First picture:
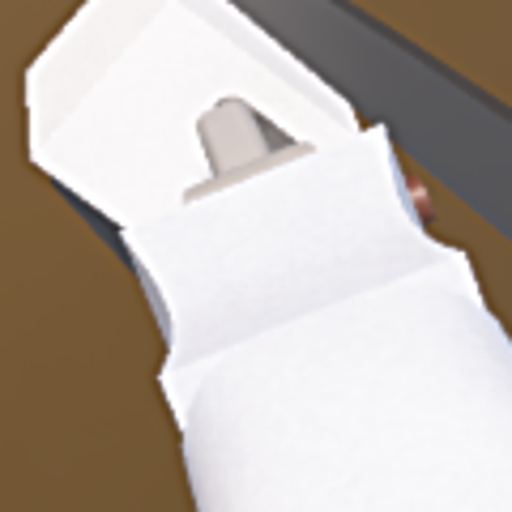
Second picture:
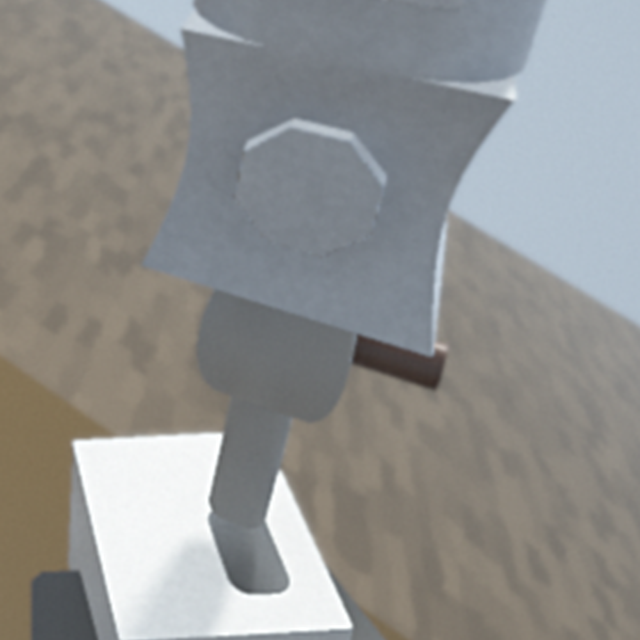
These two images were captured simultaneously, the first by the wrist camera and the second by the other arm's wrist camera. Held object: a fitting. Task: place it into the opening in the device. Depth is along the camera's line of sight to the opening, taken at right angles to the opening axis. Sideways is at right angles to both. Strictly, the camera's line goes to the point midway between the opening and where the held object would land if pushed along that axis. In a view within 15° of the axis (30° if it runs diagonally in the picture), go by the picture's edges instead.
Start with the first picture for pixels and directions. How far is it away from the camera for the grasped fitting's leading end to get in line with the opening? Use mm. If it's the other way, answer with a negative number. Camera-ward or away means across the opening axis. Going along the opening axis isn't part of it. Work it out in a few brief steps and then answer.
The first picture: tip at x=234, y=150, opening at x=249, y=141
The second picture: tip at x=243, y=489, opening at x=247, y=548
Let g be the gap along the axis, d the offset away from the first picture's camera, and s the offset to the right in the first picture
s ≈ -1.6 mm
In the first picture it looks 0.4 mm out along the axis: 0.47 g + 0.88 d + 0.01 s = 0.4
In the second picture it looks 5.1 mm out along the axis: 0.68 g - 0.72 d - 0.14 s = 5.1
Solving: g = 4.9 mm, d = -2.1 mm
Answer: +2.1
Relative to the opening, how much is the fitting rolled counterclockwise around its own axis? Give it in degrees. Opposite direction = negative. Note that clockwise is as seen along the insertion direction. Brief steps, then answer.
Across its tip, its midline runs from x=209, y=160 to x=260, y=139
Matched to the opening, that would run from x=217, y=171 to x=252, y=128
So it's rolled about 30° clockwise
Answer: -30
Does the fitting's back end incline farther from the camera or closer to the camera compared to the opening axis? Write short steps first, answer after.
If it were straight, the fitting would be seen about 28° from end-on
It's seen about 26° from end-on
Its back end leans 28 - 26 = 2° closer to the camera, so its tip points farther from the camera
Answer: closer
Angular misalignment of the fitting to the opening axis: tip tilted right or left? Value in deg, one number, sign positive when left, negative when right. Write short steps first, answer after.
Tip at x=234, y=150
50 mm back along its center line: x=373, y=469
If it were straight, that would be at x=332, y=508
The difference has a component of 50.5 px right
At about 15.15 px/mm, that's 50.5 / 15.15 = 3.3 mm
Its back end leans asin(3.3 / 50) = 4° that way, so its tip points left
Answer: +4
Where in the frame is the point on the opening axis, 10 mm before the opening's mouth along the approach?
x=265, y=194
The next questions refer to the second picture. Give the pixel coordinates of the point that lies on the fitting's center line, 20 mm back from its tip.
x=283, y=321
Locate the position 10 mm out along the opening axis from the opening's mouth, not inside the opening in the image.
x=258, y=470
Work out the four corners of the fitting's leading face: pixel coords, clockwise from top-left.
x=227, y=447, x=278, y=467, x=260, y=534, x=205, y=512
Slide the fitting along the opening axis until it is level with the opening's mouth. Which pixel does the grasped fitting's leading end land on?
x=238, y=526
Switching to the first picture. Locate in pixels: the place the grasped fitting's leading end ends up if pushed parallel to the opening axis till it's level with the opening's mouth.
x=228, y=125
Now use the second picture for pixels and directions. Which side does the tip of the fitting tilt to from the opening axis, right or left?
left
